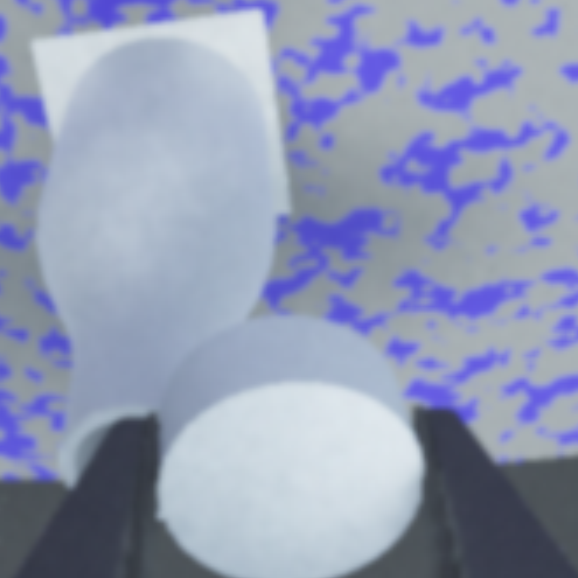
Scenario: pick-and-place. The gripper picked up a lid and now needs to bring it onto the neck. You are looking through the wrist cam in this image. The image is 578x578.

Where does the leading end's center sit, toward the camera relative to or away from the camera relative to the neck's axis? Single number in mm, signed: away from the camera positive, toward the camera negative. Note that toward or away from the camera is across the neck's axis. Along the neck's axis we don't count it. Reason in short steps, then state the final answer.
Leading end at [281, 415], neck at [138, 467]
Gap along the axis ≈ 9.1 mm
Pushed straight on, it lands at [276, 359]
Its miss has a component of 108.8 px toward the camera
Scale that way ≈ 7.14 px/mm
Offset = 108.8 / 7.14 = 15.2 mm
Answer: -15.2
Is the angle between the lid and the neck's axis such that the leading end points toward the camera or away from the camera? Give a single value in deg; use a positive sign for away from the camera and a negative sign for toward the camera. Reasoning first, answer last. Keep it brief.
If it were straight, the lid would be seen about 40° from end-on
It's seen about 35° from end-on
Its tail end leans 40 - 35 = 5° toward the camera, so its leading end points away from the camera
Answer: 5
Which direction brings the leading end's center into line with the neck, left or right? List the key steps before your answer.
Leading end at [281, 415], neck at [138, 467]
Gap along the axis ≈ 9.1 mm
Pushed straight on, it lands at [276, 359]
Its miss has a component of 138.4 px right
Scale that way ≈ 9.47 px/mm
Offset = 138.4 / 9.47 = 14.6 mm
Answer: left
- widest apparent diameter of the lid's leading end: 240 px
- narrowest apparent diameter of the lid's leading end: 192 px
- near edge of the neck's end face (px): [135, 407]
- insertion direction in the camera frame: [-0.07, -0.33, 0.94]
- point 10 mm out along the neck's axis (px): [134, 530]
